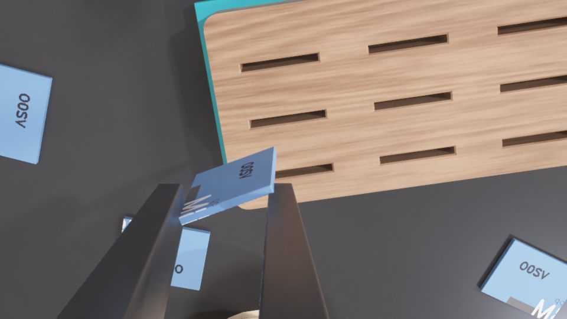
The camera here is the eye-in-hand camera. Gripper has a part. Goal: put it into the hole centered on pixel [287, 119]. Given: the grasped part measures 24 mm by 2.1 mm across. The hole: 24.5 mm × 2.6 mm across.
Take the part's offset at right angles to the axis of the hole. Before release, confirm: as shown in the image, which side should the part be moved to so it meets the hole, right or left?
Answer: Right

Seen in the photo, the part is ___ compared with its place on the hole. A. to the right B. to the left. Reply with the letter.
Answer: B

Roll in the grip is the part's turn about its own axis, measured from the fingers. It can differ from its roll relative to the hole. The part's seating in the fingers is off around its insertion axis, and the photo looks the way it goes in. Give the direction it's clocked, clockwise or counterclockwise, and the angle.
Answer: counterclockwise, 20.4°

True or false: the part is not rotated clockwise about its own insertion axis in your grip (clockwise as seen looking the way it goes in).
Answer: True

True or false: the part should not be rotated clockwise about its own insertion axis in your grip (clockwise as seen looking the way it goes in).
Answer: False

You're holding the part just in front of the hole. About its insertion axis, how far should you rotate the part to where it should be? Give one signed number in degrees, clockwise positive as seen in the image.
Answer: +12.7°

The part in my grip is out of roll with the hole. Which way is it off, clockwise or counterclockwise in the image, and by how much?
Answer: Counterclockwise, by 12.7°.

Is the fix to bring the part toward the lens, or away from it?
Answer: Toward the lens, 8 mm.

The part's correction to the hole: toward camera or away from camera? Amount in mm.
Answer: Toward camera, 8 mm.
